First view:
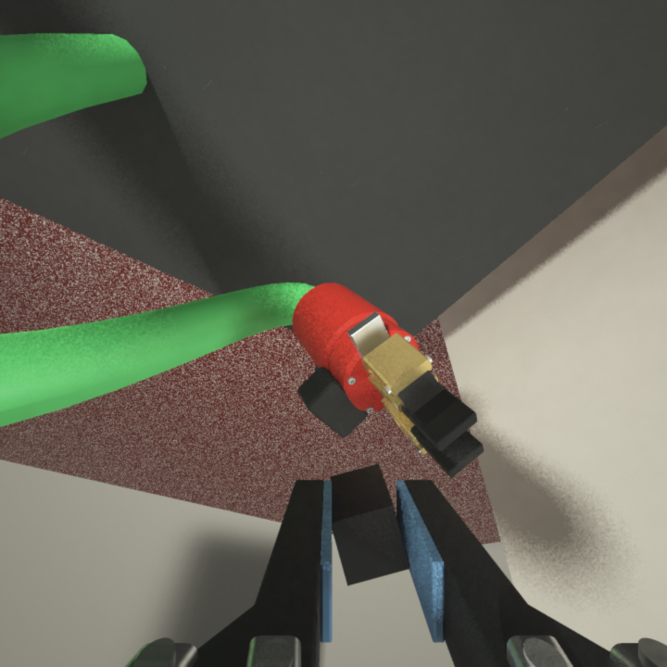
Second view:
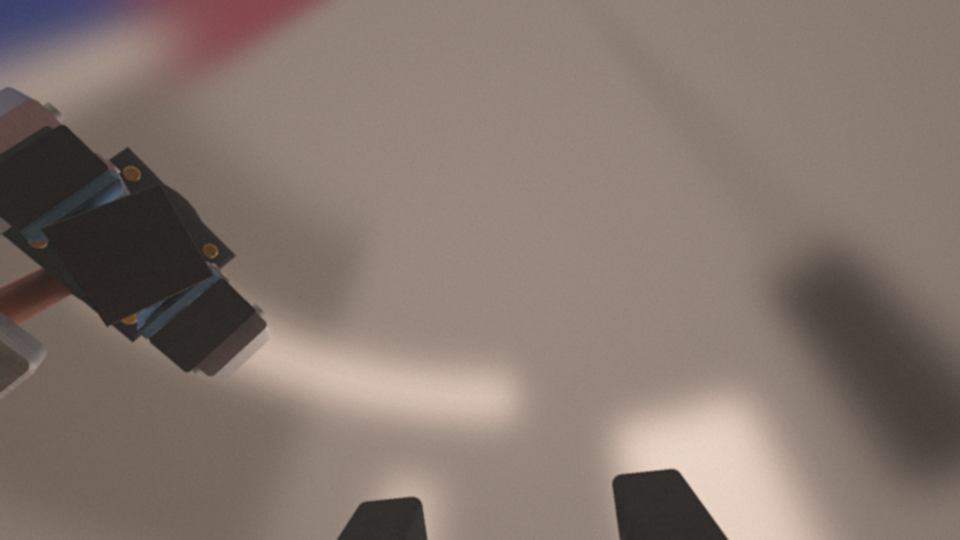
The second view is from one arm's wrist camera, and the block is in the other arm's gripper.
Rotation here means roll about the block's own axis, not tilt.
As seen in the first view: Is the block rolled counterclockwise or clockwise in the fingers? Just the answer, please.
counterclockwise
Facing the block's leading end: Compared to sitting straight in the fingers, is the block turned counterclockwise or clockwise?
clockwise
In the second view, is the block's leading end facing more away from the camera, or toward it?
toward
